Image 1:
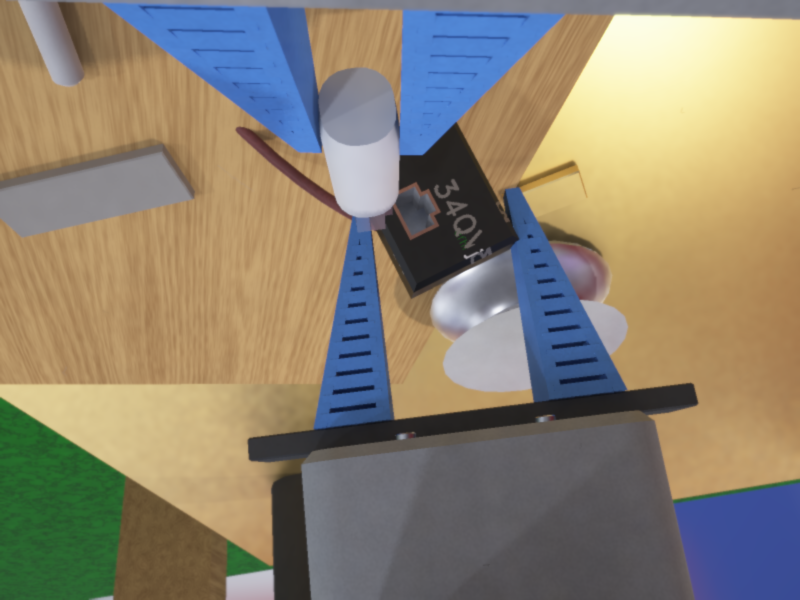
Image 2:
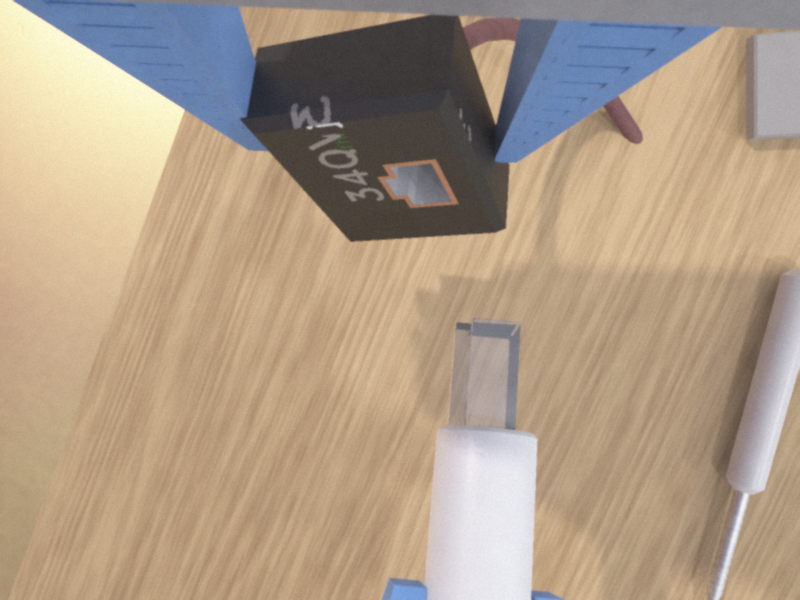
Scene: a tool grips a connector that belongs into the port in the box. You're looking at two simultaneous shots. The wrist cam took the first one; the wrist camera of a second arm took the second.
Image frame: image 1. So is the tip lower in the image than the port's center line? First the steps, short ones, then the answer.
Tip at [368, 208], port at [413, 210]
Gap along the axis ≈ 26.2 mm
Pushed straight in, it lands at [369, 232]
Its miss has a component of 22.3 px toward the bottom of the picture
Scale that way ≈ 3.48 px/mm
Offset = 22.3 / 3.48 = 6.4 mm
Answer: yes

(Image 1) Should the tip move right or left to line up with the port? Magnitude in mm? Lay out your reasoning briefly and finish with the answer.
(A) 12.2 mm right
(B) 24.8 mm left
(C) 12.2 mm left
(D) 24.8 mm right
Tip at [368, 208], port at [413, 210]
Gap along the axis ≈ 26.2 mm
Pushed straight in, it lands at [369, 232]
Its miss has a component of 43.4 px left
Scale that way ≈ 3.56 px/mm
Offset = 43.4 / 3.56 = 12.2 mm
Answer: A

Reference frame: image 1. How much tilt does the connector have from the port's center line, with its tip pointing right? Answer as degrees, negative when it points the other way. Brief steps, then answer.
Tip at [368, 208]
30 mm back along its center line: [362, 154]
If it were straight, that would be at [365, 166]
The difference has a component of 3.2 px left
At about 5.21 px/mm, that's 3.2 / 5.21 = 0.6 mm
Its rear end leans asin(0.6 / 30) = 1° that way, so its tip points right
Answer: 1

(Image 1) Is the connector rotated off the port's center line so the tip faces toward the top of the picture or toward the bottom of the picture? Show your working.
Tip at [368, 208]
30 mm back along its center line: [362, 154]
If it were straight, that would be at [365, 166]
The difference has a component of 12.6 px toward the top of the picture
At about 5.02 px/mm, that's 12.6 / 5.02 = 2.5 mm
Its rear end leans asin(2.5 / 30) = 5° that way, so its tip points toward the bottom of the picture
Answer: down

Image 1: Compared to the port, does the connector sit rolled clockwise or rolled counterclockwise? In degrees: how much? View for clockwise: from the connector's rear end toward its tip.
19° clockwise
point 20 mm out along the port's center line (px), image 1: [417, 190]
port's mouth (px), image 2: [422, 185]
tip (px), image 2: [492, 329]
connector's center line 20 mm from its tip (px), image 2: [483, 468]
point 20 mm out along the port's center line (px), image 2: [409, 293]
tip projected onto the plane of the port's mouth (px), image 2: [501, 177]

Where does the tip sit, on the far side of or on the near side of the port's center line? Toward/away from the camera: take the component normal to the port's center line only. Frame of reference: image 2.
near side

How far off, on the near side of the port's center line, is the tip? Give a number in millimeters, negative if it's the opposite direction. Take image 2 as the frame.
4.3

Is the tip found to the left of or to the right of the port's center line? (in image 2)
right

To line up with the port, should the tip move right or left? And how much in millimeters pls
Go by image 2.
13.1 mm left
